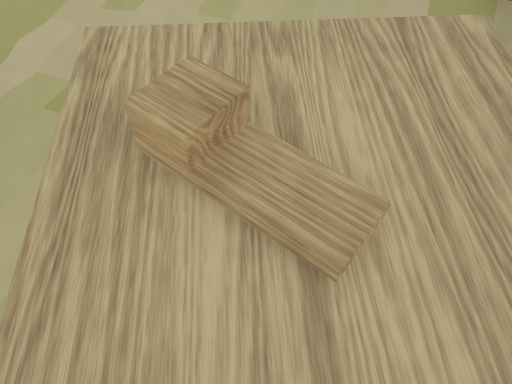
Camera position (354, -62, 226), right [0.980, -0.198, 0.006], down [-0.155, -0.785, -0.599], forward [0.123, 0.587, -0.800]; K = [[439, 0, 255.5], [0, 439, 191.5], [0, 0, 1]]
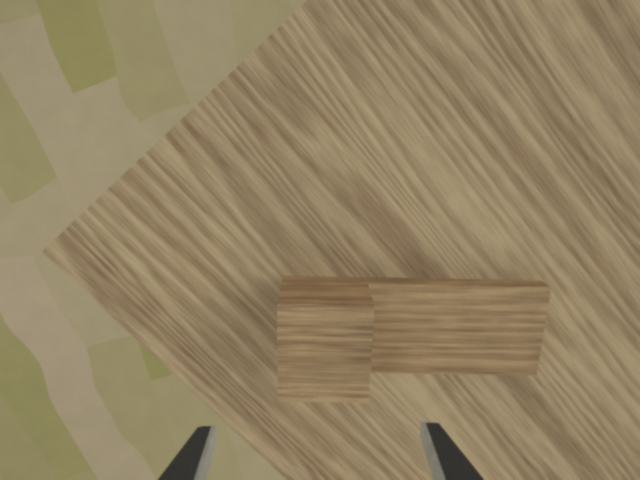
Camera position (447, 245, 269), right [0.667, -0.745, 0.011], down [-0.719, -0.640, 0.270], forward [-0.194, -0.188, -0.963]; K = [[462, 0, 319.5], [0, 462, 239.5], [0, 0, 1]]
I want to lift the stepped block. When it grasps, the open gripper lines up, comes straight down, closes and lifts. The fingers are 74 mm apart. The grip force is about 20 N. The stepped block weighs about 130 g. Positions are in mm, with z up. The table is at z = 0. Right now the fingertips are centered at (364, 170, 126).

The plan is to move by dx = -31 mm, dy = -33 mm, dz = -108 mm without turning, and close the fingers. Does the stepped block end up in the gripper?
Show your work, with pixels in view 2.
Open fingertips: (264, 376) and (384, 374)
Their height above the table: 18 mm
Way in: clear.
The fingers overlap it by 26 mm from their tips.
Width at the pads: 50 mm
Once gripped, the pads press on it head-on.
Weight: about 130 g
Center of mass: (373, 332), 42 mm horizontally from the middle of where it's gripped
The pads can hold that.
Answer: Yes.
